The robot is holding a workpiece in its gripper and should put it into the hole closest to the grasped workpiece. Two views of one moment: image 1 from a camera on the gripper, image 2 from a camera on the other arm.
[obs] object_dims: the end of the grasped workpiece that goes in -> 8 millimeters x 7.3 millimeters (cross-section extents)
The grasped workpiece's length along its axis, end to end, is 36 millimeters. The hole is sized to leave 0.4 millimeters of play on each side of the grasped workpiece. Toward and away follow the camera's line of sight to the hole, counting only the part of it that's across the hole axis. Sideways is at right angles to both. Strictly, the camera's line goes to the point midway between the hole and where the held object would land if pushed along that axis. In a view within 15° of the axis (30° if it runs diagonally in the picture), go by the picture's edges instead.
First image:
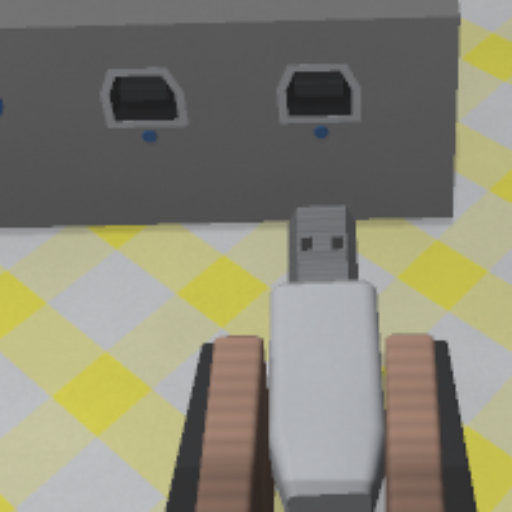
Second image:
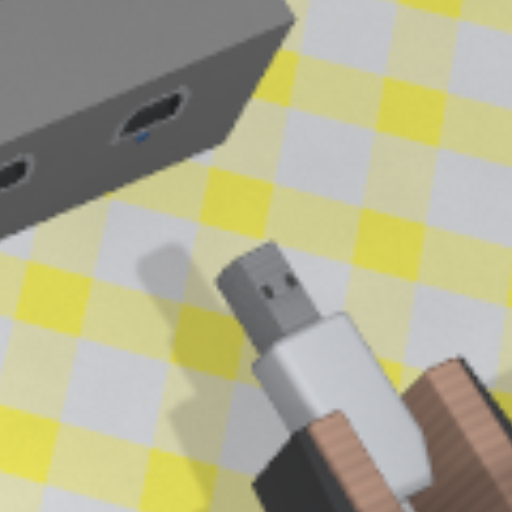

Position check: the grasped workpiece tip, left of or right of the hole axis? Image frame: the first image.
right
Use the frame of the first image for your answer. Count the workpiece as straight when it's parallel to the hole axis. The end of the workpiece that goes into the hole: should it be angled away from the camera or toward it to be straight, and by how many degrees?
Away from the camera, 3°
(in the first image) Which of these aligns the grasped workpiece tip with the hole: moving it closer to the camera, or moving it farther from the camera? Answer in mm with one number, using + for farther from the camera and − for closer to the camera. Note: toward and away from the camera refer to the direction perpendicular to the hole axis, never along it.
-0.1
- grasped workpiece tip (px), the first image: x=321, y=224
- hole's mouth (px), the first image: x=318, y=93
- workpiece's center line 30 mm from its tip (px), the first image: x=328, y=456
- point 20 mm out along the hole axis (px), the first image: x=316, y=203
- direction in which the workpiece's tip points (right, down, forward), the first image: [-0.04, -0.70, 0.72]
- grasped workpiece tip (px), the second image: x=246, y=258
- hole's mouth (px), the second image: x=152, y=113
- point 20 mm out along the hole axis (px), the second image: x=230, y=239
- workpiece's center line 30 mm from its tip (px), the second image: x=373, y=460
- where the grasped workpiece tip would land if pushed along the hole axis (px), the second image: x=157, y=112
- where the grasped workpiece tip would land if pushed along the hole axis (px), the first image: x=324, y=94
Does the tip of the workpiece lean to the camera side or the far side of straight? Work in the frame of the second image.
It leans to the camera side, by 4°.
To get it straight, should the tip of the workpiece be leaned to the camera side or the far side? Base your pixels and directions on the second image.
Lean it 4° to the far side.
